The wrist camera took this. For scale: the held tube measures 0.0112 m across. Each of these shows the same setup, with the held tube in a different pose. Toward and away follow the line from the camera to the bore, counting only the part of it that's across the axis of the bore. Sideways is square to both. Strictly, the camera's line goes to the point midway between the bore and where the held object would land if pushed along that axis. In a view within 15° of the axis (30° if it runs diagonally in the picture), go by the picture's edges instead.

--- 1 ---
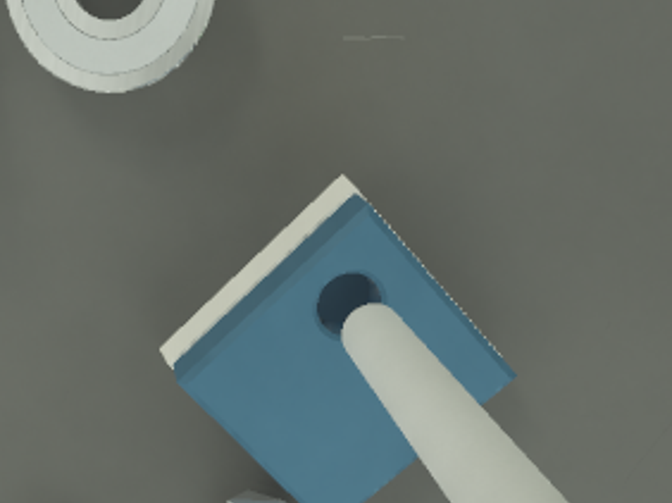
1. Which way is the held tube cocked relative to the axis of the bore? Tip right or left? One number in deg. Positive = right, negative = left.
0
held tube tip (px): [371, 332]
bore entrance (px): [350, 306]
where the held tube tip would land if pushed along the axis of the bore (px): [350, 306]

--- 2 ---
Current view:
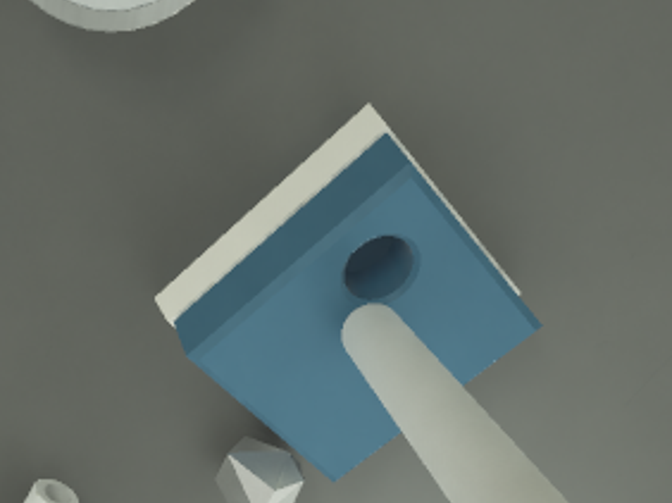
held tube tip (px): [371, 332]
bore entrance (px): [380, 271]
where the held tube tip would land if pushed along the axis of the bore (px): [366, 325]

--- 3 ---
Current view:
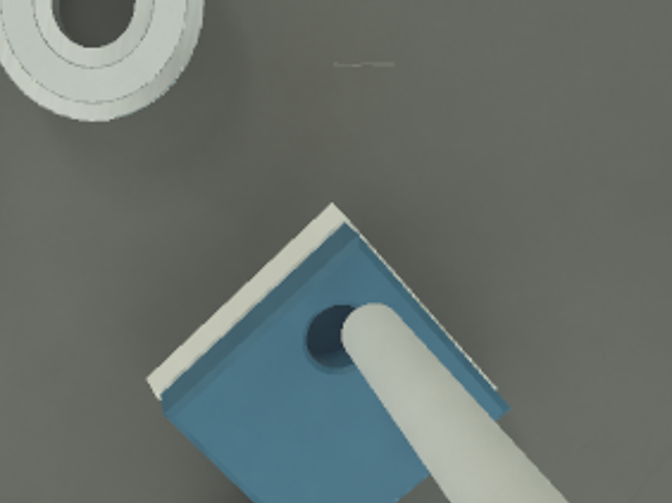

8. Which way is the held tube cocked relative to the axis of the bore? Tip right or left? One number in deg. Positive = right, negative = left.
0
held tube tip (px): [371, 332]
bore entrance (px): [340, 338]
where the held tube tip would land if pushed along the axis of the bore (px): [358, 316]

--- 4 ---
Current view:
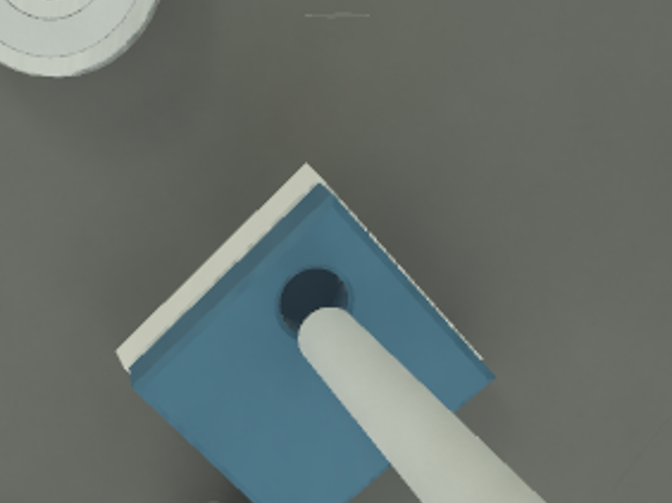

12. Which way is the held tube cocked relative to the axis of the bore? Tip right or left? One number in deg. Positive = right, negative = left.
-4
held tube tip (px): [327, 336]
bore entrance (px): [314, 304]
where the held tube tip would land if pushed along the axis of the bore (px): [323, 330]

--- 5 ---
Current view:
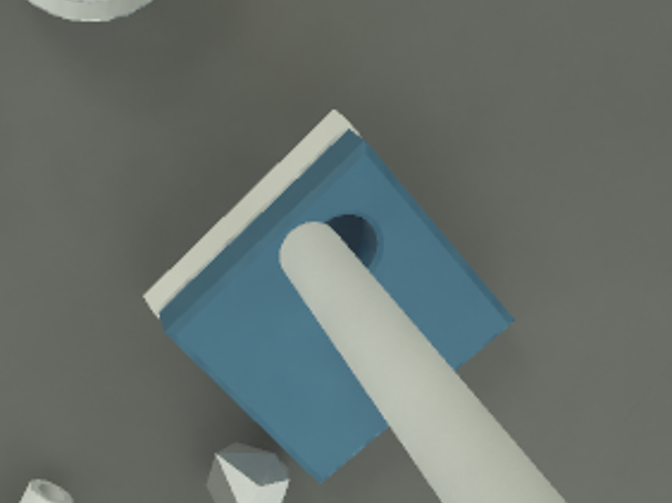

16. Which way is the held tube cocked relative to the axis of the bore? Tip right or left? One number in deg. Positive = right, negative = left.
-4
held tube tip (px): [309, 252]
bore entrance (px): [345, 249]
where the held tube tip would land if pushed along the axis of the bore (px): [293, 231]

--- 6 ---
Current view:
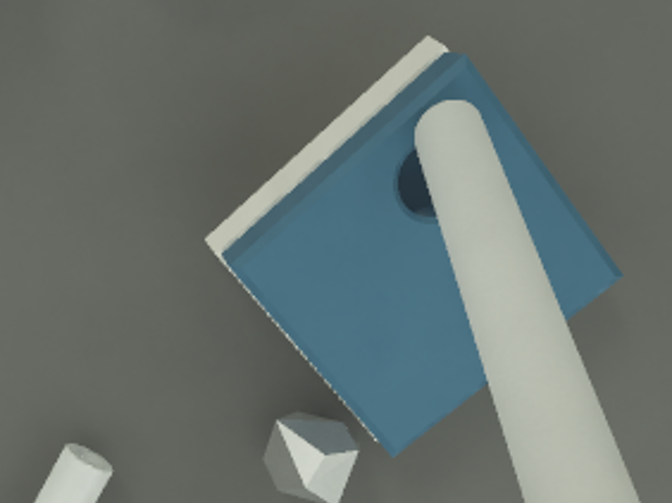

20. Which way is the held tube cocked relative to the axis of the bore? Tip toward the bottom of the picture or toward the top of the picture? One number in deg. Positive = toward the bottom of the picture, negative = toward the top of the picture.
-21
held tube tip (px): [448, 132]
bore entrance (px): [436, 179]
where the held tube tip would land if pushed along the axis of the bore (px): [444, 131]

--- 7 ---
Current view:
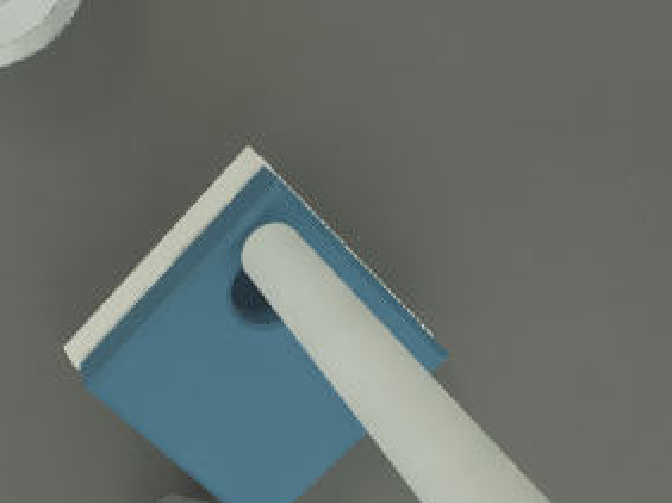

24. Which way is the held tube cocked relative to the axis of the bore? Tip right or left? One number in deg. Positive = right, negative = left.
-4
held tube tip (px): [271, 253]
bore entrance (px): [266, 292]
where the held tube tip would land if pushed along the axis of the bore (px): [268, 249]

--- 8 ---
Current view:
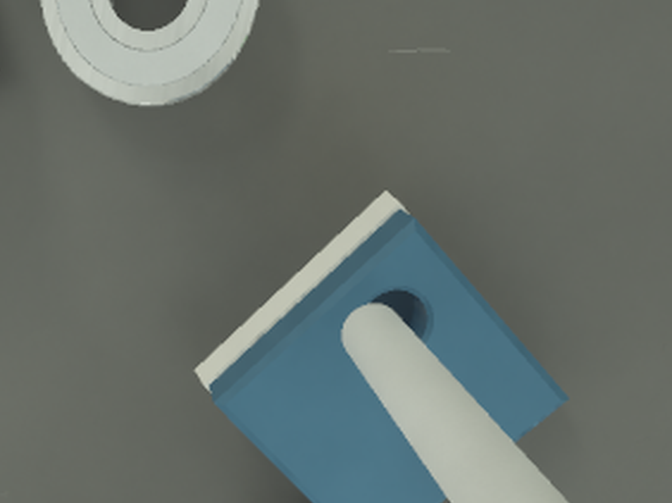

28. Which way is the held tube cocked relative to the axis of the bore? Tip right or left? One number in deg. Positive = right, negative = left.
-1
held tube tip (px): [371, 332]
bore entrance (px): [395, 324]
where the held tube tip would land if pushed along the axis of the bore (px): [361, 321]
